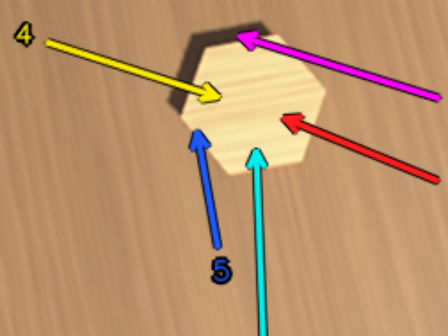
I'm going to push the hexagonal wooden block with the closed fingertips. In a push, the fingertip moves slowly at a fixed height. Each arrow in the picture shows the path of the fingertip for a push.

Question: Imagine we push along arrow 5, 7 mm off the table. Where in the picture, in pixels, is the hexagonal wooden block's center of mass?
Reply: (254, 106)

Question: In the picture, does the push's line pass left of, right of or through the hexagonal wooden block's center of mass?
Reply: Left of it

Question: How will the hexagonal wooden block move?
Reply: It slides, and turns clockwise by about 35° (seen from above).
